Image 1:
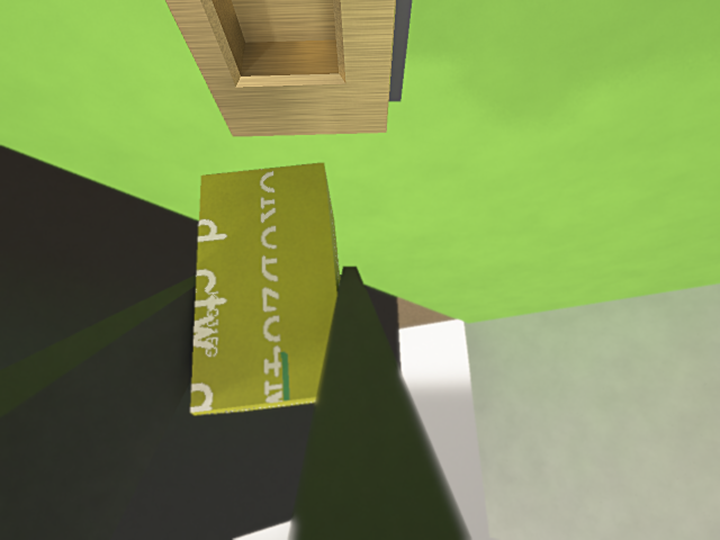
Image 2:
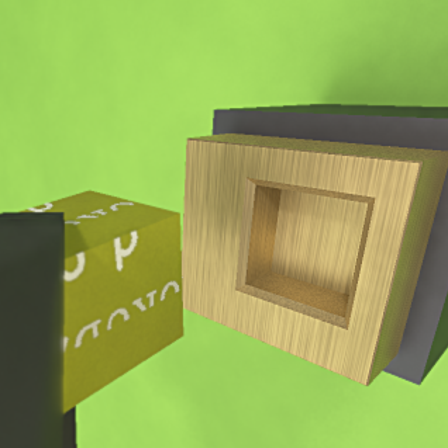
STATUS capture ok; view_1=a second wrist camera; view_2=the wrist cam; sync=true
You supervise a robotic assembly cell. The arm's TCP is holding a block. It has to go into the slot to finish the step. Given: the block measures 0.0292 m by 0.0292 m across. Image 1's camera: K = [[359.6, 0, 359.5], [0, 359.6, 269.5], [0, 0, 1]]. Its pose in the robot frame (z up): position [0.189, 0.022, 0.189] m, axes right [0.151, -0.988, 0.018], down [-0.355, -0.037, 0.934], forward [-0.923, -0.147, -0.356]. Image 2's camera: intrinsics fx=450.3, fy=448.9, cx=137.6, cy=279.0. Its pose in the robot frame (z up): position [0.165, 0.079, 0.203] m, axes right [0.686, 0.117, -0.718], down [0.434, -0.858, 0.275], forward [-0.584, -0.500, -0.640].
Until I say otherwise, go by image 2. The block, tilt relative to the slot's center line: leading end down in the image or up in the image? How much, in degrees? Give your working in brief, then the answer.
Leading end at (136, 260)
10 mm back along its center line: (103, 275)
If it were straight, that would be at (104, 271)
The difference has a component of 3.3 px down in the image
At about 4.52 px/mm, that's 3.3 / 4.52 = 0.7 mm
Its tail end leans asin(0.7 / 10) = 4° that way, so its leading end points up in the image
Answer: Up, 4 degrees

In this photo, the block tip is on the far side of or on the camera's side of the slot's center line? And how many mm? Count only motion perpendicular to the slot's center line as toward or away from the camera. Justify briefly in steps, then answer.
Image 2: leading end at (136, 260), slot at (294, 250)
Image 1: leading end at (277, 199), slot at (278, 31)
Let g be the gap along the axis, d the offset away from image 2's camera, and s the offset downward in image 2
s ≈ -12.4 mm
In image 2 it looks 32.1 mm out along the axis: 0.52 g + 0.85 d + 0.08 s = 32.1
In image 1 it looks 3.8 mm across the axis (right is positive): 0.77 d + 0.64 s = 3.8
Solving: g = 38.7 mm, d = 15.2 mm
Answer: Far side, 15.2 mm

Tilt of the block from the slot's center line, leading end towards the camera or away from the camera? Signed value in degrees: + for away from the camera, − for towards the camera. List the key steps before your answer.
If it were straight, the block would be seen about 50° from end-on
It's seen about 53° from end-on
Its tail end leans 53 - 50 = 3° away from the camera, so its leading end points towards the camera
Answer: -3

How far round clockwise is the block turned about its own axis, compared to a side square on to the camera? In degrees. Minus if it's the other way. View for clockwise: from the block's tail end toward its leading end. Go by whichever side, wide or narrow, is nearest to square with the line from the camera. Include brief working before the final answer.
Across its leading end, its midline runs from (132, 202) to (140, 311)
Square to the camera, that would run from (111, 205) to (161, 314)
So it's rolled about 31° clockwise
Answer: 31

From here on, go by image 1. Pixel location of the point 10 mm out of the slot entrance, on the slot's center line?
(275, 59)

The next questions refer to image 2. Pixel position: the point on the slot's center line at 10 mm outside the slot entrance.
(274, 260)

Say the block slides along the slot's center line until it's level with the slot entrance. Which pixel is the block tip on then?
(233, 227)

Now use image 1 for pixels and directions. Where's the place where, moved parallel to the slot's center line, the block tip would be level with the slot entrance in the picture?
(285, 92)
